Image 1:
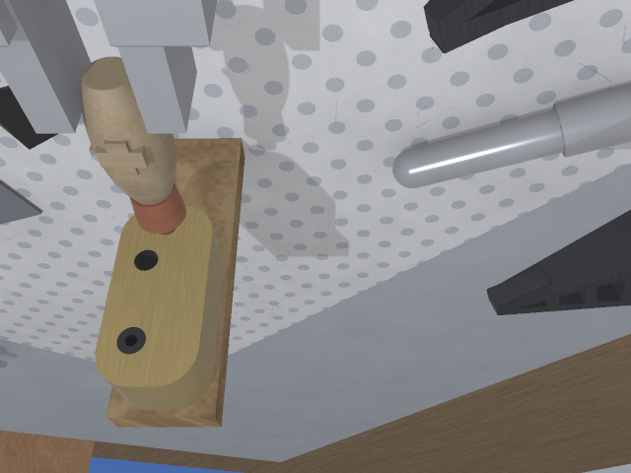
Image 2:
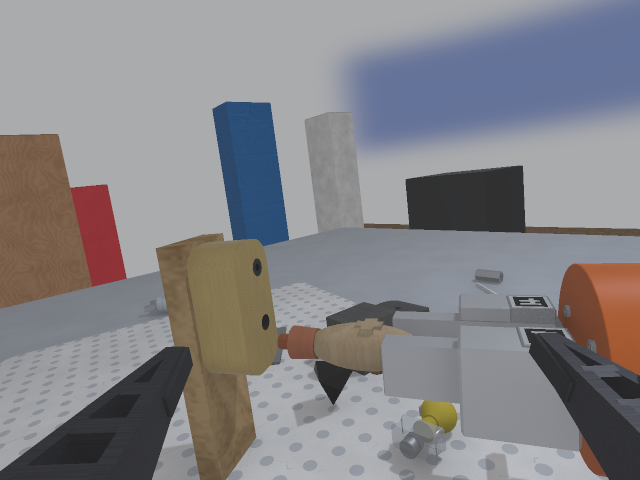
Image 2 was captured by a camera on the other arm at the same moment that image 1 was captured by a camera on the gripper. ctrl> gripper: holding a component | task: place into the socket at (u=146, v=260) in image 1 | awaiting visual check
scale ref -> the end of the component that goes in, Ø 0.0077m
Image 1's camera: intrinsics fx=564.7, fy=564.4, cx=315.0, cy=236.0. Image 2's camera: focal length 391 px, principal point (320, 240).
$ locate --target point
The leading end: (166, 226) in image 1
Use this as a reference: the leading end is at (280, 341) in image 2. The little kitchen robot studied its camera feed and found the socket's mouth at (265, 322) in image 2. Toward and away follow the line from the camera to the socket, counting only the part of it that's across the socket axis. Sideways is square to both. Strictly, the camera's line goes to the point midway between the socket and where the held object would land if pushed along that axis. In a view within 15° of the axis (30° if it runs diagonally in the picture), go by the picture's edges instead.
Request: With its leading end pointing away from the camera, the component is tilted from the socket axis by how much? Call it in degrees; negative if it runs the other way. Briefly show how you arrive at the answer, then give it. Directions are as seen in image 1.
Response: Leading end at (166, 226)
50 mm back along its center line: (124, 117)
If it were straight, that would be at (120, 120)
The difference has a component of 2.0 px farther from the camera
At about 2.71 px/mm, that's 2.0 / 2.71 = 0.7 mm
Its back end leans asin(0.7 / 50) = 1° that way, so its leading end points closer to the camera
Answer: -1

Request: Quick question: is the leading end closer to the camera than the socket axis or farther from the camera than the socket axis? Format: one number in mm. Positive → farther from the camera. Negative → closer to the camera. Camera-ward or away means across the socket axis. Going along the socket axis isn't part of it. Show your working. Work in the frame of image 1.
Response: Image 1: leading end at (166, 226), socket at (146, 260)
Image 2: leading end at (280, 341), socket at (265, 322)
Let g be the gap along the axis, d the offset away from image 1's camera, and s the offset to the right in image 1
s ≈ 10.9 mm
In image 1 it looks 7.2 mm out along the axis: 0.57 g + 0.82 d - 0.04 s = 7.2
In image 2 it looks 7.8 mm out along the axis: 0.88 g + 0.37 d - 0.29 s = 7.8
Solving: g = 12.1 mm, d = 0.9 mm
Answer: +0.9
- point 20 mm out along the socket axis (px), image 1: (129, 228)
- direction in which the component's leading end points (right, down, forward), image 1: [0.00, 0.56, 0.83]
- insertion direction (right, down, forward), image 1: [0.02, 0.54, 0.84]
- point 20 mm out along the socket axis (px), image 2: (300, 322)
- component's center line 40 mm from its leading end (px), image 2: (359, 346)
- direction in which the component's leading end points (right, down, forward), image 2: [-0.94, 0.03, 0.35]
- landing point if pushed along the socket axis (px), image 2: (259, 340)
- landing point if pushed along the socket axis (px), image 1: (174, 244)
